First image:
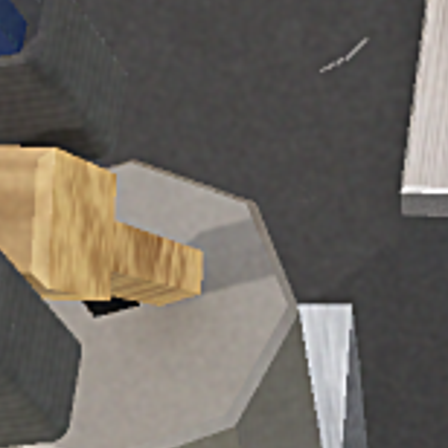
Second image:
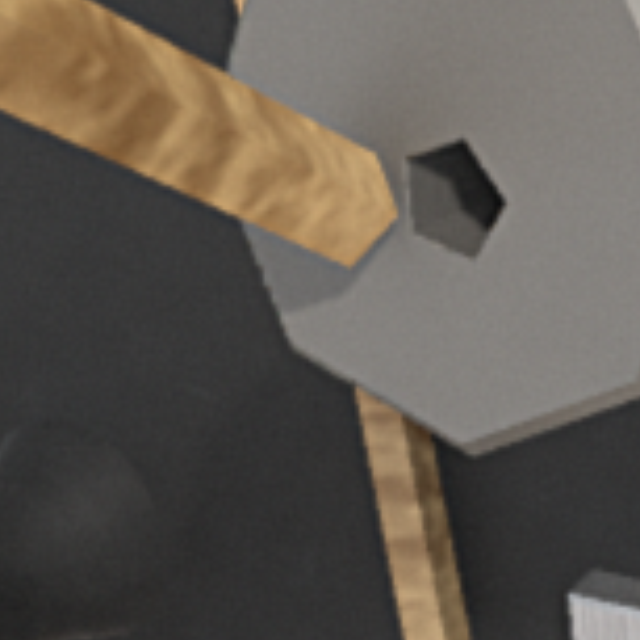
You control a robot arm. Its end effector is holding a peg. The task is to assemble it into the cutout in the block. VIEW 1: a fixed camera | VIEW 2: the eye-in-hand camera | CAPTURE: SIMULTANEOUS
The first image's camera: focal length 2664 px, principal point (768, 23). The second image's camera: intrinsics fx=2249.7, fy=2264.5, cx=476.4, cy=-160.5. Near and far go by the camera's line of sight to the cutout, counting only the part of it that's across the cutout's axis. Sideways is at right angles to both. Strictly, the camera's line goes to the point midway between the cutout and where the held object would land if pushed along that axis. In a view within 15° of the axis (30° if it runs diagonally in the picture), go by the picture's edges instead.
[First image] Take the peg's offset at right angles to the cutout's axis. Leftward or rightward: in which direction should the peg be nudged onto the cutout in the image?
Leftward

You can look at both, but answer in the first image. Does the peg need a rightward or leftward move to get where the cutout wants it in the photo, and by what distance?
Leftward, 6.2 mm

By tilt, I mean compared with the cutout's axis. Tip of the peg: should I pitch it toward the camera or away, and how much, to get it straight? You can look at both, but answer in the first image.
Toward, 27°

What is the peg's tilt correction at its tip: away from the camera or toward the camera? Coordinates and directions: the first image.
The tip needs 27° toward the camera.

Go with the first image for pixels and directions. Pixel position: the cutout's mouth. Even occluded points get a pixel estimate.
(110, 285)

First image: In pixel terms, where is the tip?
(172, 272)

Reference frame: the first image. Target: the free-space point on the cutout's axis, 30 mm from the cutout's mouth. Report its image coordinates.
(64, 118)

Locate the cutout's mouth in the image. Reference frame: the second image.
(450, 199)

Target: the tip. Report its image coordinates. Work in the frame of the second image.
(348, 209)

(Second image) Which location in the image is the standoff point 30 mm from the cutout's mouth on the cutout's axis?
(119, 344)

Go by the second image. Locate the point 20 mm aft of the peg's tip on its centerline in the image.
(153, 113)

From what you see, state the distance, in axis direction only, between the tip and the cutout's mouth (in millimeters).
1.8

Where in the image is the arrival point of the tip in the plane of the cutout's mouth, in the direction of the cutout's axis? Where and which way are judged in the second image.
(364, 202)

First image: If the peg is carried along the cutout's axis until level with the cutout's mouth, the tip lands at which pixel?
(174, 281)
